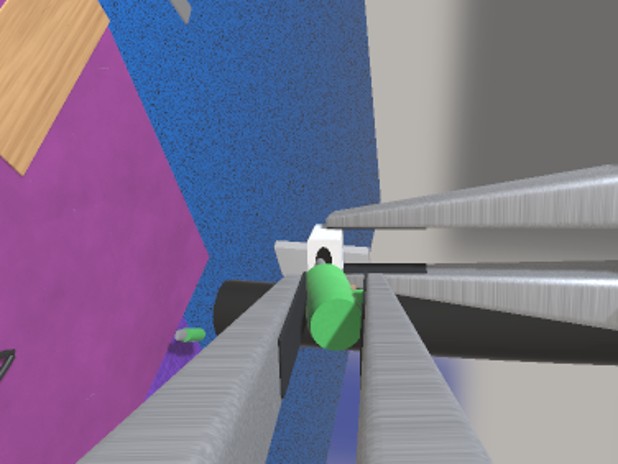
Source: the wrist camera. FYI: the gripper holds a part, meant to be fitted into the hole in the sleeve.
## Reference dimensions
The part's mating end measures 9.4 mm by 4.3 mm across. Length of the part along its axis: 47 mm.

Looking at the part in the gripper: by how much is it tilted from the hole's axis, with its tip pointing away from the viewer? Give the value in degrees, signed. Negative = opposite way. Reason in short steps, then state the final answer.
Tip at (320, 273)
30 mm back along its center line: (330, 302)
If it were straight, that would be at (308, 310)
The difference has a component of 12.5 px toward the viewer
At about 3.85 px/mm, that's 12.5 / 3.85 = 3.2 mm
Its tail end leans asin(3.2 / 30) = 6° that way, so its tip points away from the viewer
=> 6

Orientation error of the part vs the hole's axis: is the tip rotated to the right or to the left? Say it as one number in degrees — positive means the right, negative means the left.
-9

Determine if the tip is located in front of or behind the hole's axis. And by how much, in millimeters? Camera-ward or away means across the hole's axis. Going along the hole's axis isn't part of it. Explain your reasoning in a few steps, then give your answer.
Tip at (320, 273), hole at (323, 262)
Gap along the axis ≈ 23.2 mm
Pushed straight in, it lands at (327, 252)
Its miss has a component of 10.1 px toward the viewer
Scale that way ≈ 2.85 px/mm
Offset = 10.1 / 2.85 = 3.5 mm
=> in front, 3.5 mm

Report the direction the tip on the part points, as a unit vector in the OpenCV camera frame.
[-0.23, -0.16, 0.96]

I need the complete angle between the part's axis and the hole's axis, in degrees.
11°
